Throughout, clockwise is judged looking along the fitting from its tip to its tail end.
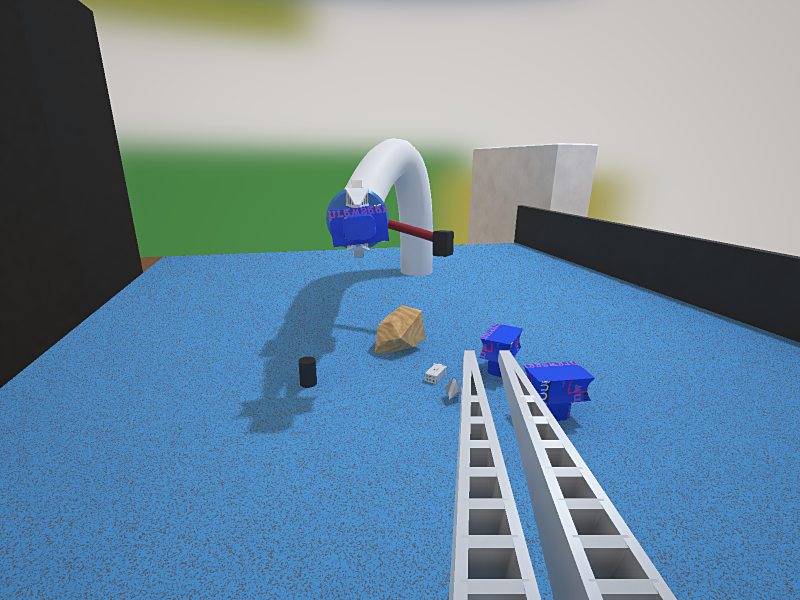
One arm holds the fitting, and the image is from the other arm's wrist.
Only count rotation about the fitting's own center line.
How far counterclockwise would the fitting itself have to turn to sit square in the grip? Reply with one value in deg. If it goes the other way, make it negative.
-6
